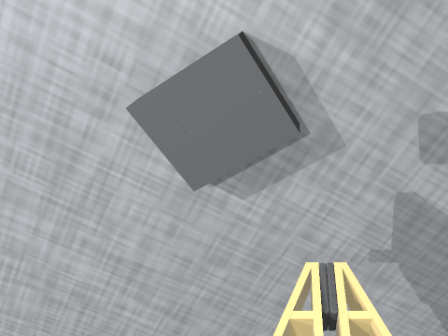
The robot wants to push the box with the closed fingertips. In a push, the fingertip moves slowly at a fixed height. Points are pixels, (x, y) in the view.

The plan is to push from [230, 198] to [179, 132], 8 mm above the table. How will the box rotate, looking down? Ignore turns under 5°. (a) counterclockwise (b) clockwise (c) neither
b
